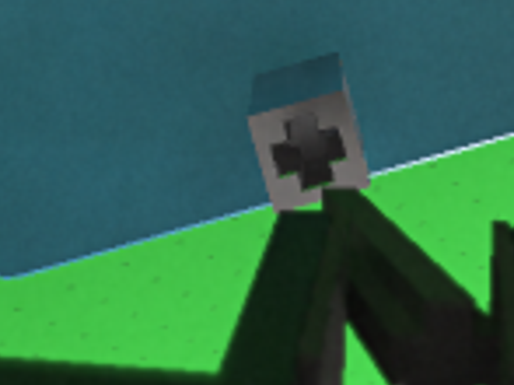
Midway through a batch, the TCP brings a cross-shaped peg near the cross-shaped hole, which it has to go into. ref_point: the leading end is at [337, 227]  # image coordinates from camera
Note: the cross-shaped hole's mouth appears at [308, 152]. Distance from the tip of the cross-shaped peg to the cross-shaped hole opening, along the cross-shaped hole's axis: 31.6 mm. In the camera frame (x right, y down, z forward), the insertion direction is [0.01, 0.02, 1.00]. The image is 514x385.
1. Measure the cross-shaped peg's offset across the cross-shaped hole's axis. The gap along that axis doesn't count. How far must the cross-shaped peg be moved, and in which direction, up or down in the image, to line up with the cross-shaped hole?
0.6 mm up
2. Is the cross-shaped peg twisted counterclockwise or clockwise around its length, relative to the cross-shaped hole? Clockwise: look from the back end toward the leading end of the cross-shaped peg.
Clockwise
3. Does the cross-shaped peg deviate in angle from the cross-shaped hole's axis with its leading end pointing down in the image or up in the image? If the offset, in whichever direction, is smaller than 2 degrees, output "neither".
Down
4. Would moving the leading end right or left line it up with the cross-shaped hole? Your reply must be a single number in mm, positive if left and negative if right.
+2.7
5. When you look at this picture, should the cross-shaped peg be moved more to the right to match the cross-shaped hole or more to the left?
left
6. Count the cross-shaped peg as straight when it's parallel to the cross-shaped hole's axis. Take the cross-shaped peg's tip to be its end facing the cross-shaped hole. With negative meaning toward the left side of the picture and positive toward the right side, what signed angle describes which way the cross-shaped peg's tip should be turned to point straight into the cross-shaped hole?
+7°
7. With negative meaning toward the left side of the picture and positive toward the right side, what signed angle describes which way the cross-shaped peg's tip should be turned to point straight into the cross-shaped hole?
+7°
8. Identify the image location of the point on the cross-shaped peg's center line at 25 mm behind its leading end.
[379, 278]
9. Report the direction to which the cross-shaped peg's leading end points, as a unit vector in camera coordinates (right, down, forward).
[-0.11, 0.11, 0.99]
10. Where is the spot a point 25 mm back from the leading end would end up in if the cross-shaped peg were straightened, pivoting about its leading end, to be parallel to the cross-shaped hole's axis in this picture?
[343, 307]
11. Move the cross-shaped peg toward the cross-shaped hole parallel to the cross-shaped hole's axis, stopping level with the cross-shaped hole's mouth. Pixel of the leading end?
[331, 157]
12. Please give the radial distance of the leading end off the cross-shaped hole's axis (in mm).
2.8
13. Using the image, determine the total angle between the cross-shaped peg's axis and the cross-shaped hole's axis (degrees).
9
